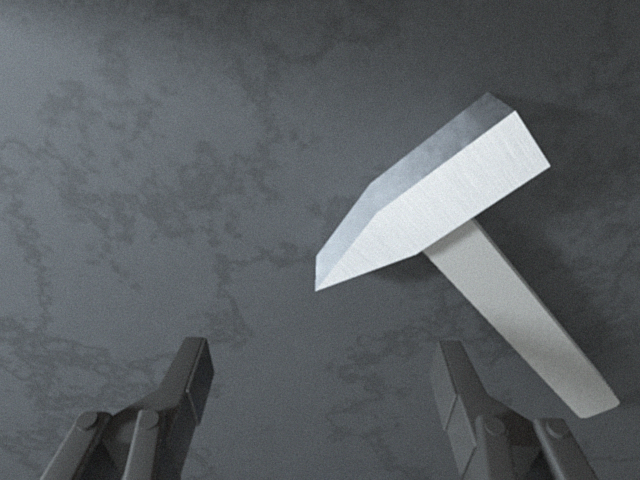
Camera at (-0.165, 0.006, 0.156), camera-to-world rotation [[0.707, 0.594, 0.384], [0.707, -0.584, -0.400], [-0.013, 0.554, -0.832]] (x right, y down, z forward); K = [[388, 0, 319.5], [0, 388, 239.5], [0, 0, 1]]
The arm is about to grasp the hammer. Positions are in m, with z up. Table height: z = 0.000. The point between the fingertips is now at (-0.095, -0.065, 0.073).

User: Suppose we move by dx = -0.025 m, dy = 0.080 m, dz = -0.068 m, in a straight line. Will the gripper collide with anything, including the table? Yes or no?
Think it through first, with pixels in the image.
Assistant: Path of the gripper's tip: (321, 357) to (431, 68)
Height above the table: 0.073 m to 0.005 m
After 0.075 m, a finger hits the hammer at (510, 126).
Answer: Yes
